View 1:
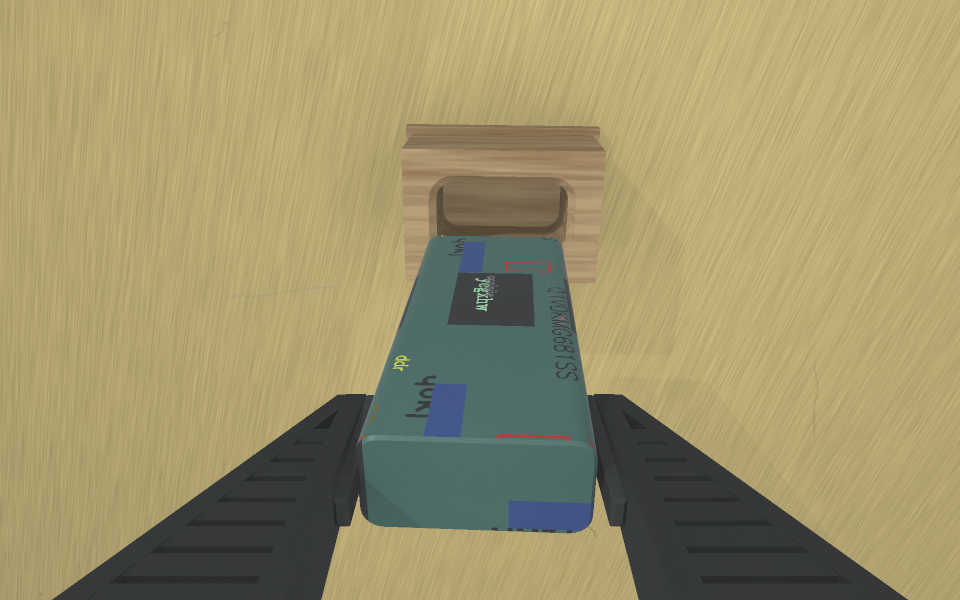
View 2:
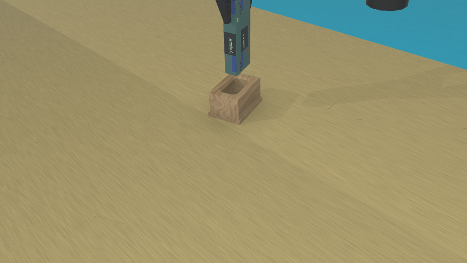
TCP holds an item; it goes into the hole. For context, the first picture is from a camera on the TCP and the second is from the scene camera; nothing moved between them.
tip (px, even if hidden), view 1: (494, 266)
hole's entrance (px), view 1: (501, 218)
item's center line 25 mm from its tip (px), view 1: (490, 310)
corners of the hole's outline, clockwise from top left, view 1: (435, 182), (569, 184), (565, 253), (436, 251)
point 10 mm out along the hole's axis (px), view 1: (502, 229)
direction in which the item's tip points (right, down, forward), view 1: [0.05, -0.42, 0.91]
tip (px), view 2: (237, 67)
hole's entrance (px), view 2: (235, 84)
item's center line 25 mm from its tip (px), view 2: (237, 46)
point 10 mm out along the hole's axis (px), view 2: (234, 77)
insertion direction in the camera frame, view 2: [0.04, 0.80, 0.60]
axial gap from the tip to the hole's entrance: 23.7 mm
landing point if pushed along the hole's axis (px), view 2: (238, 86)
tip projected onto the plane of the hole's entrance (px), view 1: (495, 237)
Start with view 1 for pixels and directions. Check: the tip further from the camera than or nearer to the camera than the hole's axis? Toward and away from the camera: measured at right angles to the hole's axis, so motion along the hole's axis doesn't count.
further
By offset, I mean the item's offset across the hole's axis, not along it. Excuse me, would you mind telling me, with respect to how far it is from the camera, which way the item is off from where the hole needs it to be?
Too far from the camera
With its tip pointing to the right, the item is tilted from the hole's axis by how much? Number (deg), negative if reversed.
+2
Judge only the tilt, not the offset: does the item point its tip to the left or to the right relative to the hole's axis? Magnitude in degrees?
2 degrees right
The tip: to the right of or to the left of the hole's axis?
left
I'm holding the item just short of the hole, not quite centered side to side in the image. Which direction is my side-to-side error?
Leftward.
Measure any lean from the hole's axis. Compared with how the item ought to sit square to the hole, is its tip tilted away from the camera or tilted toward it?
Toward it
